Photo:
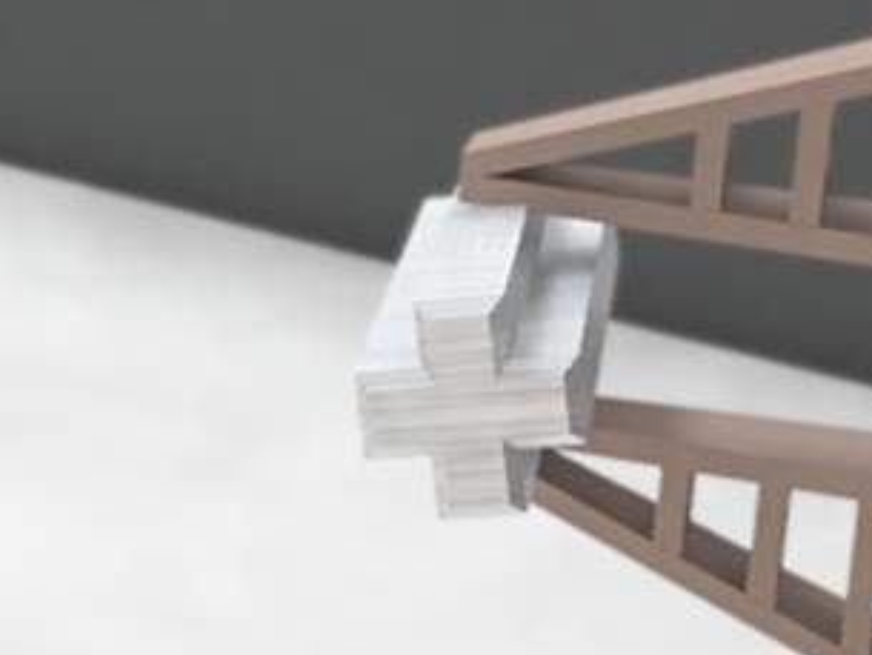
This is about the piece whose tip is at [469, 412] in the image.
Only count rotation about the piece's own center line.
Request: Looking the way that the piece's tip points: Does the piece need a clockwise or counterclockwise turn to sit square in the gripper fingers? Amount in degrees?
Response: 12.1° counterclockwise

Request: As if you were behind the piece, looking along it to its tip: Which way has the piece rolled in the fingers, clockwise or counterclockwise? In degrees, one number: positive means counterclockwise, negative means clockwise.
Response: -12.1

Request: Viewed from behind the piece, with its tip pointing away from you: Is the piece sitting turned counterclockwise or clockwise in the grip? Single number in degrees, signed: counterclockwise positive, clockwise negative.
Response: -12.1
